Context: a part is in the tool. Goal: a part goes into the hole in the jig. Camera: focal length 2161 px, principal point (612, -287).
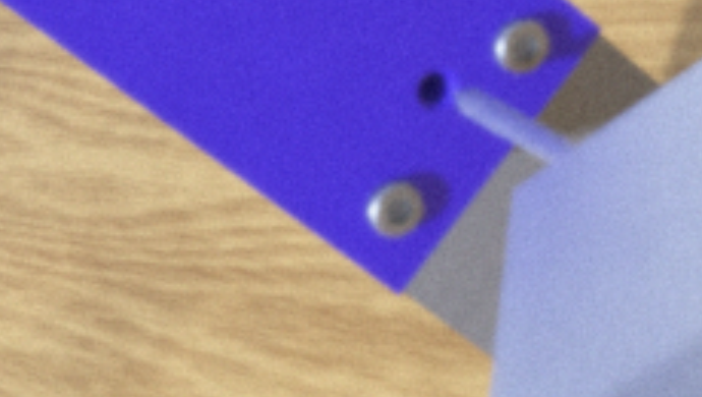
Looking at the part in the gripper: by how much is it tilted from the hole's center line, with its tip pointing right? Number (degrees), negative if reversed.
-2

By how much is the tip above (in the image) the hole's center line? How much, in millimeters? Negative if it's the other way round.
0.4

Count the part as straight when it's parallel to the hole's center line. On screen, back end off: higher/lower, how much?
Higher, 3°

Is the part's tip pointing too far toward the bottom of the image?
Yes

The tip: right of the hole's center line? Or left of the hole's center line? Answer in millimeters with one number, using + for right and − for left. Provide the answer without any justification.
0.5
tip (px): (455, 92)
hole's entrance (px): (437, 89)
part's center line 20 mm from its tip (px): (559, 151)
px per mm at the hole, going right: 11.5
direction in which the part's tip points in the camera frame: [-0.45, -0.06, 0.89]
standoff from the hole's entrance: 2.8 mm
